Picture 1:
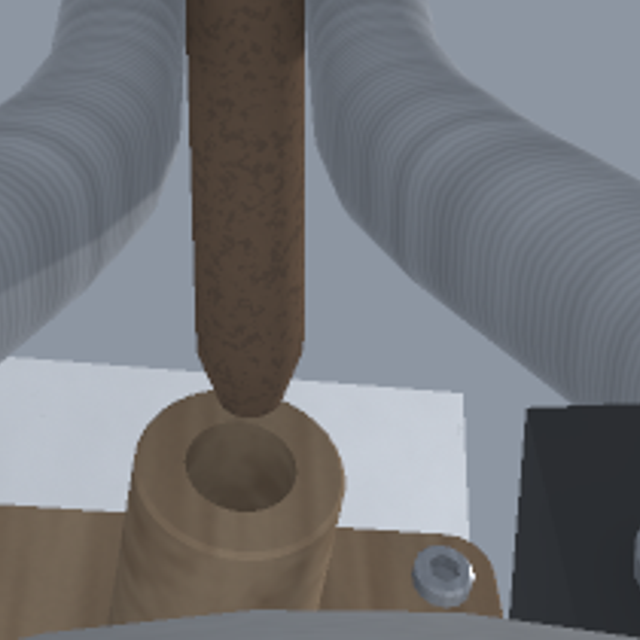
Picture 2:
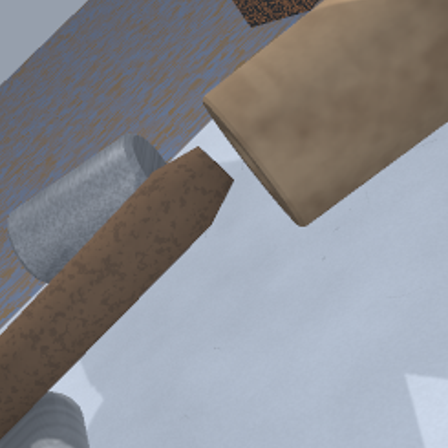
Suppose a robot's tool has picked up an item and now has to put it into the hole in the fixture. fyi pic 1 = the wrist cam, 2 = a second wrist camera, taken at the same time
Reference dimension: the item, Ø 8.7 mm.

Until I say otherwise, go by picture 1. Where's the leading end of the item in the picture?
[250, 392]
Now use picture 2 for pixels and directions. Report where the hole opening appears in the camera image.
[250, 164]
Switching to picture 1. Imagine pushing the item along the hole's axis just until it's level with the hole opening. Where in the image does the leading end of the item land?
[246, 416]
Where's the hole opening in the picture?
[241, 465]
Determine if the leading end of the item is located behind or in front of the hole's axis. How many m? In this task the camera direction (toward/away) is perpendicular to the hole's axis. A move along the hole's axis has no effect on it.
0.0052 m behind
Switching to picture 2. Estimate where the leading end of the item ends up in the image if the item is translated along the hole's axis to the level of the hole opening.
[235, 148]
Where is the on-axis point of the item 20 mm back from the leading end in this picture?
[91, 293]
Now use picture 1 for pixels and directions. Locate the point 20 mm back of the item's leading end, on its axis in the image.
[248, 193]
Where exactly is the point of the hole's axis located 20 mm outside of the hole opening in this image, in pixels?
[280, 265]
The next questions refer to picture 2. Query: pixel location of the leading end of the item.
[216, 163]
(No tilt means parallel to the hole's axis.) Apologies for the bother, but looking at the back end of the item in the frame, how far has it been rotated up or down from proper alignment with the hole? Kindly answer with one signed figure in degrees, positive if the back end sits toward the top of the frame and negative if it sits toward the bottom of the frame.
-9°
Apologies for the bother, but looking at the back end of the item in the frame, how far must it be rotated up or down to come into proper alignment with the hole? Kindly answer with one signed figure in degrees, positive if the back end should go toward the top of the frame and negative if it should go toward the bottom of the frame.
+9°
